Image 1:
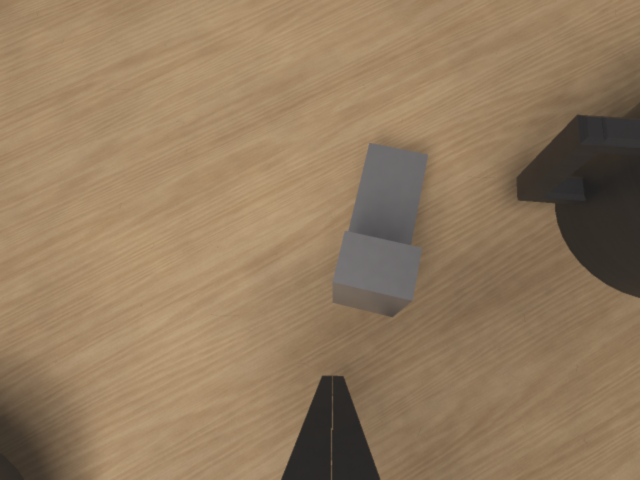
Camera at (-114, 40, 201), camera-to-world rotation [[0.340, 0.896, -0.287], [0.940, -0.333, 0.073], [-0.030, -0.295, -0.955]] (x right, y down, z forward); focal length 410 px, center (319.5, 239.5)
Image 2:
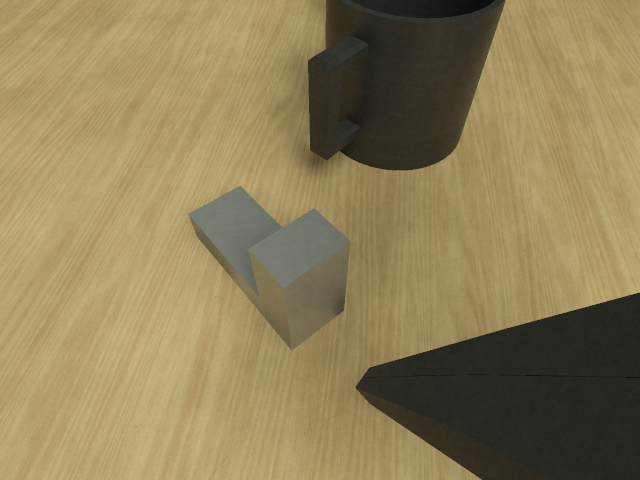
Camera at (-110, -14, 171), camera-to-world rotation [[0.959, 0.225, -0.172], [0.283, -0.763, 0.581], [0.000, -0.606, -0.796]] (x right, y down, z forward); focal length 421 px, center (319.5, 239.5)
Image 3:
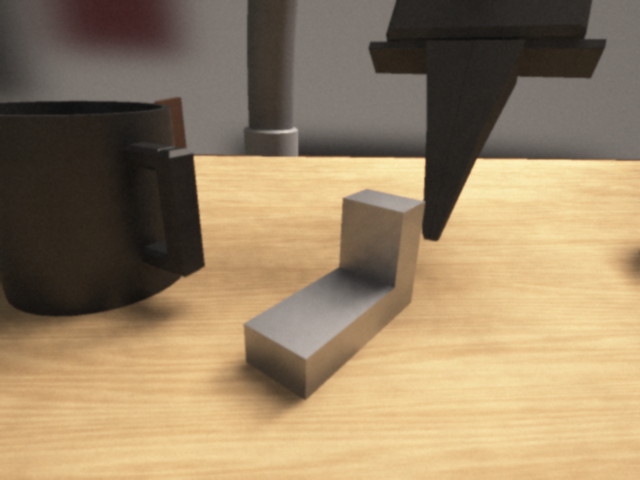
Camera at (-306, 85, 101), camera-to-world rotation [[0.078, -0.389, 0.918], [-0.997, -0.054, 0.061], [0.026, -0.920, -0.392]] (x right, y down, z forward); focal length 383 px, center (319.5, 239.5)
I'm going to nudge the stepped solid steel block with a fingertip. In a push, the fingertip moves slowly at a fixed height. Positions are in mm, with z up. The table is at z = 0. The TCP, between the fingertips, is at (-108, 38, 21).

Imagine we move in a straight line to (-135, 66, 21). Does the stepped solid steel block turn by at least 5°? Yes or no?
No
